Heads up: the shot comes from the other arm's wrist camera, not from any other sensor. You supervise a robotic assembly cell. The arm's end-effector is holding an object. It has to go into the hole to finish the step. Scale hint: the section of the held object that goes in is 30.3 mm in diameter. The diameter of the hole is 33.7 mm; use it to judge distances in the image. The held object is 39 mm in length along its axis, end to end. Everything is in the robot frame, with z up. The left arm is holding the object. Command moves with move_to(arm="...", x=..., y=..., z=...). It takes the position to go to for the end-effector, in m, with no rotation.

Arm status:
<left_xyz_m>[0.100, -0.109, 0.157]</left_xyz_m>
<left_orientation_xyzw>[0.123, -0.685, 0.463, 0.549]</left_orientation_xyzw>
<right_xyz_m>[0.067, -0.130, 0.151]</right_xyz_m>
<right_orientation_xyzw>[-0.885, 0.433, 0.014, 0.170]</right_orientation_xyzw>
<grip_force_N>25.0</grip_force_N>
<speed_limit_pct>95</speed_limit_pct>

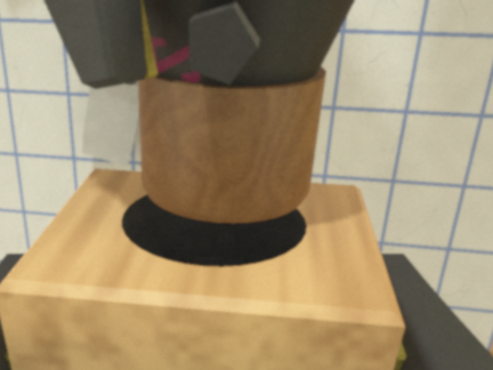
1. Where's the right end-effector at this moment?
[0.067, -0.130, 0.151]
